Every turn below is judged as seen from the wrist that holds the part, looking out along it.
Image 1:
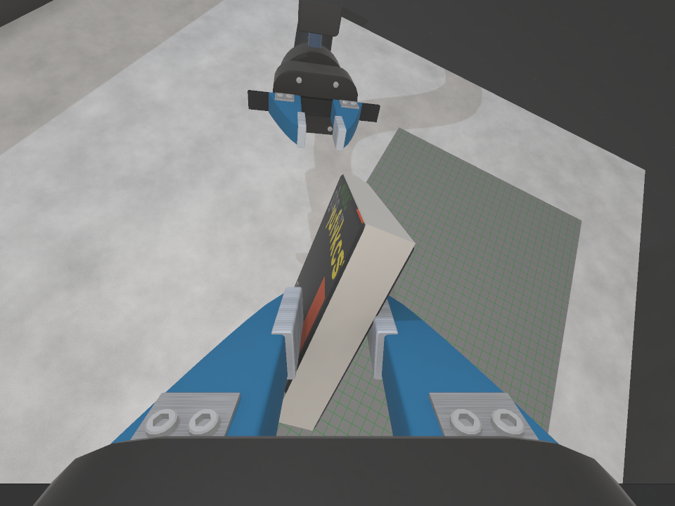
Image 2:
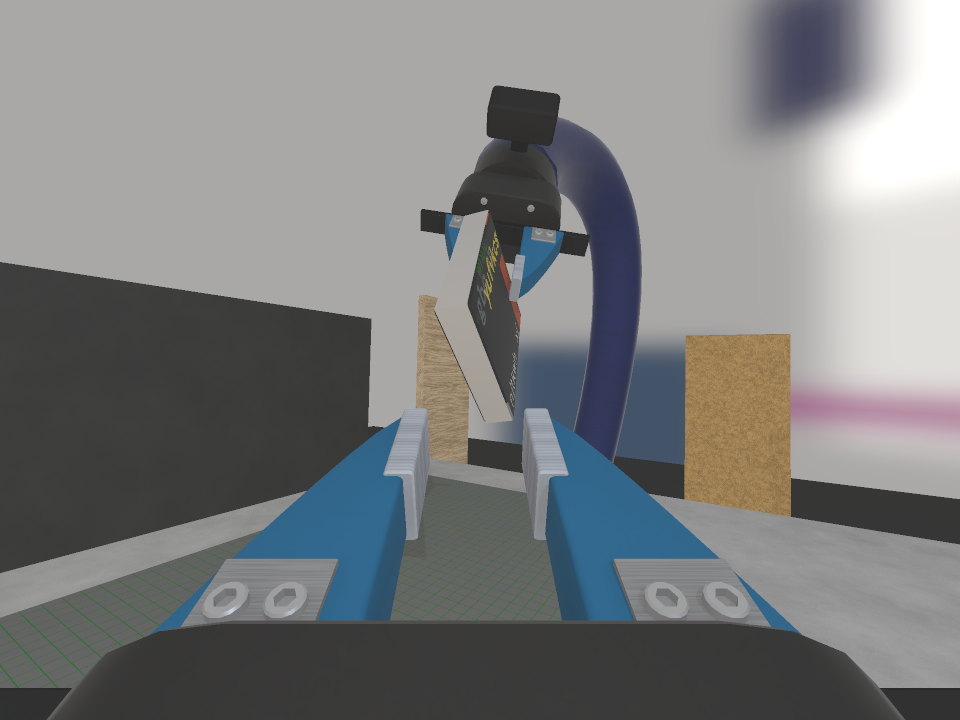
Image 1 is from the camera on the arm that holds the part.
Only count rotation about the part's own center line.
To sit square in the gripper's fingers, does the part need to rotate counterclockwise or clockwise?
Counterclockwise
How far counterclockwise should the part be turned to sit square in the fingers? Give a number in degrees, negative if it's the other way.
23
